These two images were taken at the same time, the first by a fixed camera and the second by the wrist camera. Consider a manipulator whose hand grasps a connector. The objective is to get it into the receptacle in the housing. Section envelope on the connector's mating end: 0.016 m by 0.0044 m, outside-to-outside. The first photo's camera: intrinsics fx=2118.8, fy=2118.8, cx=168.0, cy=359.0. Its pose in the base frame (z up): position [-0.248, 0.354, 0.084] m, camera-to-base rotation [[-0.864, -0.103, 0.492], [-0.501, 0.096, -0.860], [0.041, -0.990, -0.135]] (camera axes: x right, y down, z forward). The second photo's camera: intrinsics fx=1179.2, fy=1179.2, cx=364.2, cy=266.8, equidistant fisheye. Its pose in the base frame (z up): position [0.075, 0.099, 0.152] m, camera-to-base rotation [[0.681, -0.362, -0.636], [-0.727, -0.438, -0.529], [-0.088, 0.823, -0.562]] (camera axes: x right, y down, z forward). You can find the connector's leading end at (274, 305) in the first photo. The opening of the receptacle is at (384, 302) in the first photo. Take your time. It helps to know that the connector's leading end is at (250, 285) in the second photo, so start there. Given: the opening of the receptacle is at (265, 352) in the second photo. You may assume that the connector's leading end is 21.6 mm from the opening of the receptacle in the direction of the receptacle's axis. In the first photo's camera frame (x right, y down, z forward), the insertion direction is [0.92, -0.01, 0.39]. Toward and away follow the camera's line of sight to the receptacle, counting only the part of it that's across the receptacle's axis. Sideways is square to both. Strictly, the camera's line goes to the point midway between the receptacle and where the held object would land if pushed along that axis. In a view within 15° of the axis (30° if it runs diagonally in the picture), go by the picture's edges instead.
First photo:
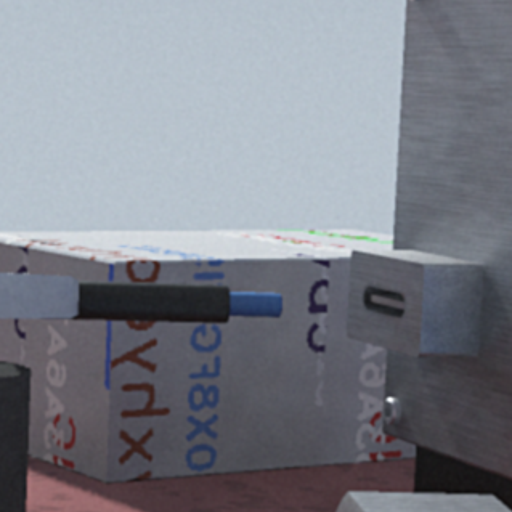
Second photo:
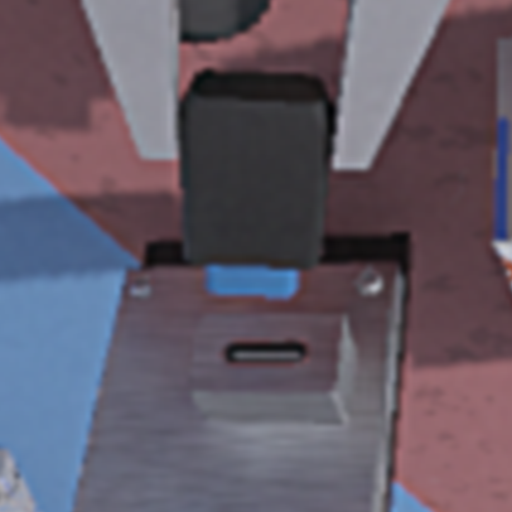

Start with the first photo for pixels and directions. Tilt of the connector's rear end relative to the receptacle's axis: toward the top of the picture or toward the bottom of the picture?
Up
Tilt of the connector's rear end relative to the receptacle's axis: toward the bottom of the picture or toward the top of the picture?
Up
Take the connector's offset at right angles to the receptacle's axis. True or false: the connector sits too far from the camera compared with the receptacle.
True
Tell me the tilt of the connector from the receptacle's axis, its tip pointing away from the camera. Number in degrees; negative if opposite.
-15
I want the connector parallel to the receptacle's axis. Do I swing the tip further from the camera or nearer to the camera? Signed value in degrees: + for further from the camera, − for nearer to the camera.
15
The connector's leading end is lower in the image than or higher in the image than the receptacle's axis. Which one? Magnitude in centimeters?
0.05 cm lower
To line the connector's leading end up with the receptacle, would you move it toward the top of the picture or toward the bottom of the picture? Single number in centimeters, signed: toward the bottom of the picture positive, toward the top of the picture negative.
-0.05
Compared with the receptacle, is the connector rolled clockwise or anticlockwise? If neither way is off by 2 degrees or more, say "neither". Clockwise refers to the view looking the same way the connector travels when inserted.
Anticlockwise
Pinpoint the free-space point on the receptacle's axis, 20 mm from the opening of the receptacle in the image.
(288, 302)
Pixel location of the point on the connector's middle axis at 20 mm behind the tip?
(168, 302)
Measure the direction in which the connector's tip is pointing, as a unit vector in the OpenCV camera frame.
[0.99, 0.02, 0.13]
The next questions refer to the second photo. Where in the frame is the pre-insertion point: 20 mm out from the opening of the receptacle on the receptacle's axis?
(238, 294)
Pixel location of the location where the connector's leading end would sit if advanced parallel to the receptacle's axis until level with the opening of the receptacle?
(278, 348)
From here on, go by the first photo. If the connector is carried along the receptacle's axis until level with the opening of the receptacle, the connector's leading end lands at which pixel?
(377, 304)
